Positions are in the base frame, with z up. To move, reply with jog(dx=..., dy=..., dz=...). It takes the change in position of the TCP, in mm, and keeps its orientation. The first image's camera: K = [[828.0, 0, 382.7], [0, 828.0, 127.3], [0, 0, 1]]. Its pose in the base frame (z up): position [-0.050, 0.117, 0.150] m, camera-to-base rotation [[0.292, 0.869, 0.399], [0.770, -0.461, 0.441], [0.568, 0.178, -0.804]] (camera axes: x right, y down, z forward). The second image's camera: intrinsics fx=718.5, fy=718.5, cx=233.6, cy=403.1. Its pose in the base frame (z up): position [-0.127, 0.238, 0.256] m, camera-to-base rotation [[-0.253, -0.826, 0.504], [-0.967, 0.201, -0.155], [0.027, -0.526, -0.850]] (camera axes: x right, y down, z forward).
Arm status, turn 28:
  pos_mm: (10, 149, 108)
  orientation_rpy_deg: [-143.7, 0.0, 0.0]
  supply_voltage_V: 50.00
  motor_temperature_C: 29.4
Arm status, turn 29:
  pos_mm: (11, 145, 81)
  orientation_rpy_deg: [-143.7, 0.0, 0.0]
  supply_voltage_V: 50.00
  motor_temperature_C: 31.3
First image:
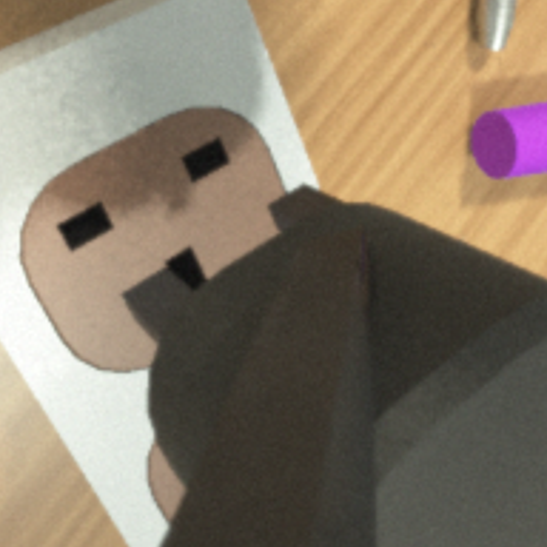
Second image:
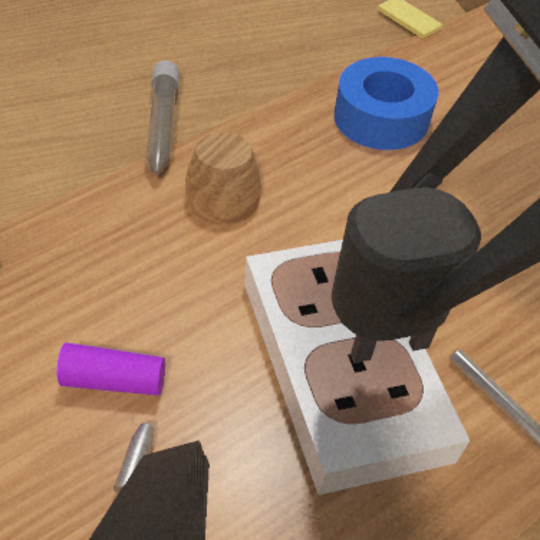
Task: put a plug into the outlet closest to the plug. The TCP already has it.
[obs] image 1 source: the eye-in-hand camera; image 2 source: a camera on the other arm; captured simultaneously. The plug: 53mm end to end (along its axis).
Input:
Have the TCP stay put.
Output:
jog(dx=0, dy=0, dz=0)

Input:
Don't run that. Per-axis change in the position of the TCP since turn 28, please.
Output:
(1, -4, -27)
